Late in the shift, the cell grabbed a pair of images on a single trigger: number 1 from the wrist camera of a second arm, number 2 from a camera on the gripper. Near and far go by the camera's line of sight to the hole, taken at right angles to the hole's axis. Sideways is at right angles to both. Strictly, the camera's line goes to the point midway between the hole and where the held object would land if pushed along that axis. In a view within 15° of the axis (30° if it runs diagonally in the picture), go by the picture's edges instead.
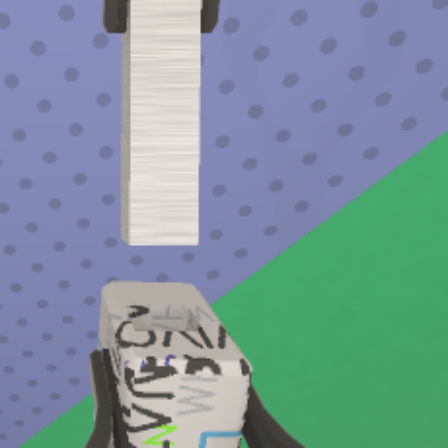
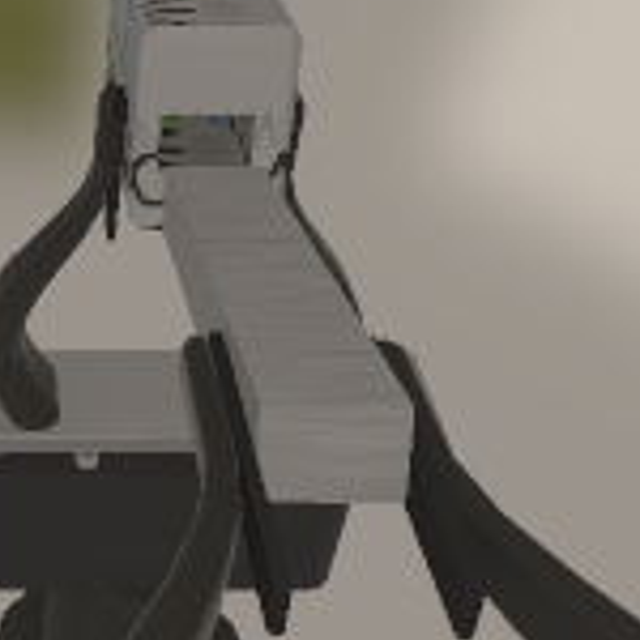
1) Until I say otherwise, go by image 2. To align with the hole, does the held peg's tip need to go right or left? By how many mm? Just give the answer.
1.8 mm right

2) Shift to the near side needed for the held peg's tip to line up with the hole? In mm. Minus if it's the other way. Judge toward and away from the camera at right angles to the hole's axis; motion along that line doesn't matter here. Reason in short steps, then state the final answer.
Image 2: tip at [213, 199], hole at [205, 144]
Image 1: tip at [157, 241], hole at [162, 318]
Let g be the gap along the axis, d the offset away from image 2's camera, and s the offset to the right in image 2
s ≈ -1.8 mm
In image 2 it looks 8.5 mm out along the axis: 0.56 g + 0.83 d + 0.01 s = 8.5
In image 1 it looks 17.2 mm out along the axis: 0.88 g - 0.37 d + 0.29 s = 17.2
Solving: g = 19.0 mm, d = -2.6 mm
Answer: -2.6

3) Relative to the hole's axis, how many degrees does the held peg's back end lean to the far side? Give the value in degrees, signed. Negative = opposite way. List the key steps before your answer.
Tip at [213, 199]
50 mm back along its center line: [290, 363]
If it were straight, that would be at [295, 442]
The difference has a component of 68.6 px to the near side
At about 6.44 px/mm, that's 68.6 / 6.44 = 10.7 mm
Its back end leans asin(10.7 / 50) = 12° that way, so its tip points to the far side
Answer: -12
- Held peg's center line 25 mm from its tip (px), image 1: [158, 135]
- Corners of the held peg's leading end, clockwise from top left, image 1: [120, 238], [183, 238], [198, 245], [129, 245]
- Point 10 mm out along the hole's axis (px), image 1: [166, 280]
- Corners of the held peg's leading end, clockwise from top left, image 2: [165, 165], [264, 167], [260, 233], [162, 231]
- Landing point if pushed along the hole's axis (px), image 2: [191, 135]
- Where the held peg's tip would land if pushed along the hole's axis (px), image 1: [150, 314]

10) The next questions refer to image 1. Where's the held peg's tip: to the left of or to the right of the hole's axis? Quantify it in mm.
2.9 mm left

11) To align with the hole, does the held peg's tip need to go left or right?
Right
